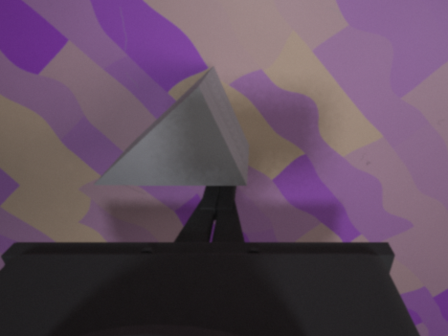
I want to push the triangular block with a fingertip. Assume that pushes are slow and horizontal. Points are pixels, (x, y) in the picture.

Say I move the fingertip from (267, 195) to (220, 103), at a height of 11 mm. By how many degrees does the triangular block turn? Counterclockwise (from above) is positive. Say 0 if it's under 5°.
51
